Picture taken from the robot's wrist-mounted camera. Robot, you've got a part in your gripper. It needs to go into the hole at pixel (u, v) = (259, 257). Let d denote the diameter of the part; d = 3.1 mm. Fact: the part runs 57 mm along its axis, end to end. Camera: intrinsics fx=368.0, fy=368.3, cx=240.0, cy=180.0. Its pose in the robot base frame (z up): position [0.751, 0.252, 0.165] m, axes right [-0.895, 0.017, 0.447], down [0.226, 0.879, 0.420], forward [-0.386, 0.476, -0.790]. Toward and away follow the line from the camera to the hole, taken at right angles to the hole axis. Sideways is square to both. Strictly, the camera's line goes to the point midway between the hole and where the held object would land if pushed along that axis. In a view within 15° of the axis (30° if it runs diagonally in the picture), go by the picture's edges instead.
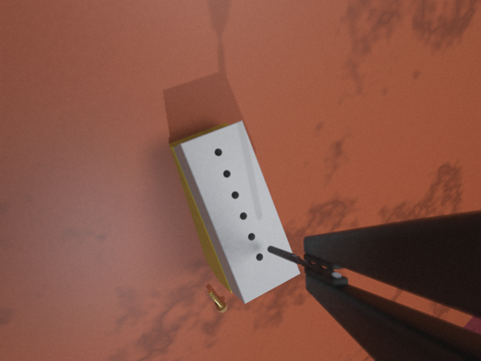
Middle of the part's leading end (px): (270, 249)
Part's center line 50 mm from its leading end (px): (325, 270)
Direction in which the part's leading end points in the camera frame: [-0.26, 0.05, 0.96]
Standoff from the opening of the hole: 7 mm
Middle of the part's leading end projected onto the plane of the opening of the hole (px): (264, 246)
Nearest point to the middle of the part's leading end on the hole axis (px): (265, 260)
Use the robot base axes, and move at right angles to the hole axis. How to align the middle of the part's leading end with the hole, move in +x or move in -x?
+x
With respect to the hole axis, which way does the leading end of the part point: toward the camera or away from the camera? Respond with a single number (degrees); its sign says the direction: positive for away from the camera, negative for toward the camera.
4
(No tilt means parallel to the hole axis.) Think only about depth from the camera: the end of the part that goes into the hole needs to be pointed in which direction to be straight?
Toward the camera
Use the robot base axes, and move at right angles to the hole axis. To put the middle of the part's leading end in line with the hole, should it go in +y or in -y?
+y
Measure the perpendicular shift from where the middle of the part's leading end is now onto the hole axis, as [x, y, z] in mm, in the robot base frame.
[3.4, 3.7, 1.6]
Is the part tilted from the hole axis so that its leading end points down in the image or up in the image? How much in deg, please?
Down, 1°
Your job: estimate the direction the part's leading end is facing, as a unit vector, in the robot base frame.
[-0.13, 0.50, -0.86]
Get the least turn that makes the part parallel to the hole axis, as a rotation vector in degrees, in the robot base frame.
[-3, -3, -1]
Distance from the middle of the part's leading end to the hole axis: 5 mm
